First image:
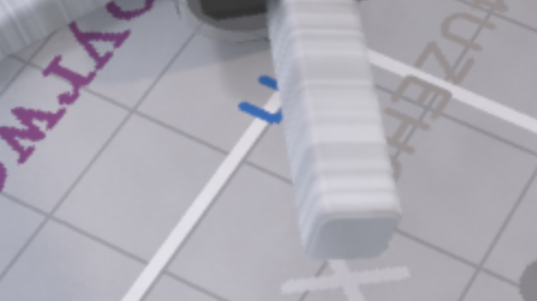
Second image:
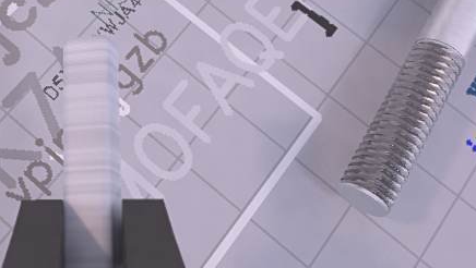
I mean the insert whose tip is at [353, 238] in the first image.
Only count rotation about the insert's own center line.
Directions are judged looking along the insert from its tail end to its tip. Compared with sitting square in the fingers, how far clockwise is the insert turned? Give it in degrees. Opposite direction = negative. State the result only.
-17
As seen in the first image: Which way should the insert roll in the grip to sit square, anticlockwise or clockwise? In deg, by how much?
Anticlockwise, 17°
